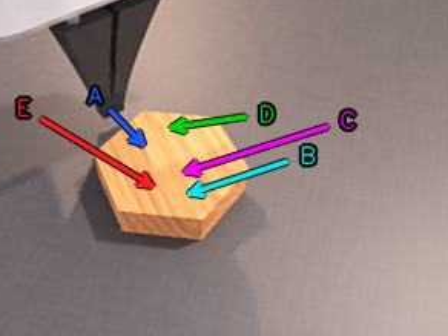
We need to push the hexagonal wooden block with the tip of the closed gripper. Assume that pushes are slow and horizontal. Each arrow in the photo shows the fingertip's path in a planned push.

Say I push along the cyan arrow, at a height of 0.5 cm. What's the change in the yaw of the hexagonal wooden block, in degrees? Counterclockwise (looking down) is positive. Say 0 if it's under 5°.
-25
